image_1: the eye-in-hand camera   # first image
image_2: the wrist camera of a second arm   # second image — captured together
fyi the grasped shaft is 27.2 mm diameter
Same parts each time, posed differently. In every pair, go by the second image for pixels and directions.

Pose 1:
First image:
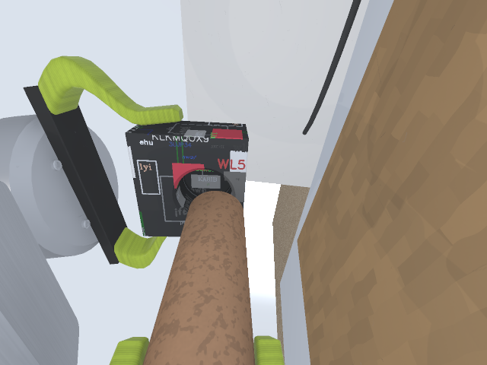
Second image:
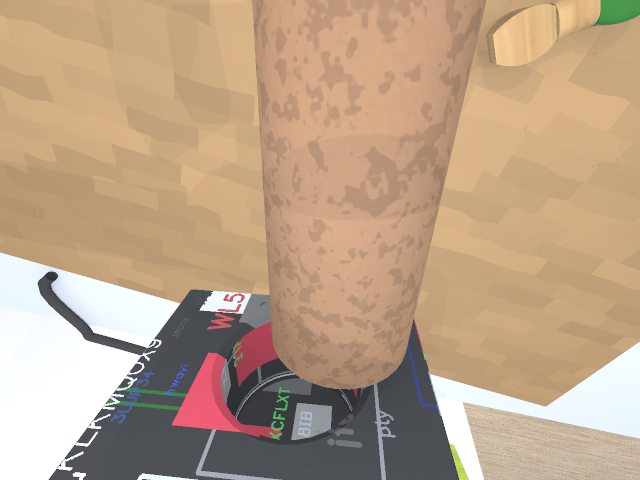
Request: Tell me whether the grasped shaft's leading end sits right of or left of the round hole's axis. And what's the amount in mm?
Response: Right, 8.7 mm
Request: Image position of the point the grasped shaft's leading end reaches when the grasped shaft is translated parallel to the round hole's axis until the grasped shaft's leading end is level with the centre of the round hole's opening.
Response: (337, 340)

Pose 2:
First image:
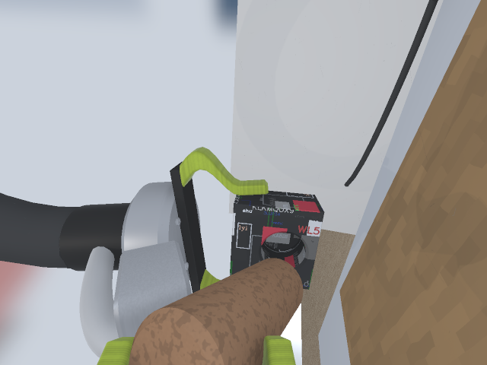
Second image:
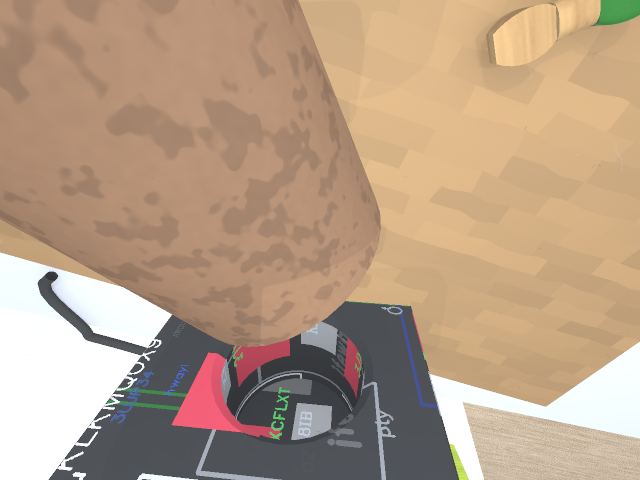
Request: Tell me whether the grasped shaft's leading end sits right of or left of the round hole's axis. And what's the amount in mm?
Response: Left, 1.1 mm
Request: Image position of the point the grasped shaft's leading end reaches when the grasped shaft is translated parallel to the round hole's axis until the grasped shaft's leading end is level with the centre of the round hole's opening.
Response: (288, 386)

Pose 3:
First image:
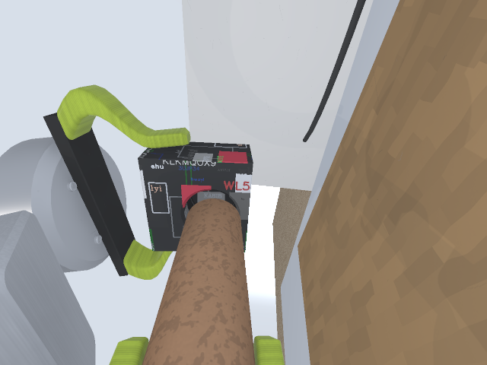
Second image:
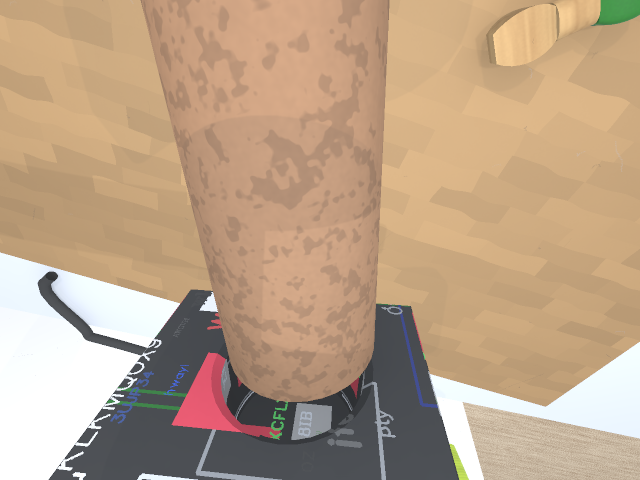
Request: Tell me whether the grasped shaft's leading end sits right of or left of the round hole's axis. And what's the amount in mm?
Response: Right, 1.8 mm
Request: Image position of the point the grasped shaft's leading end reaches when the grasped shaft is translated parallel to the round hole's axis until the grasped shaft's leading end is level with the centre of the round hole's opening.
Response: (303, 354)
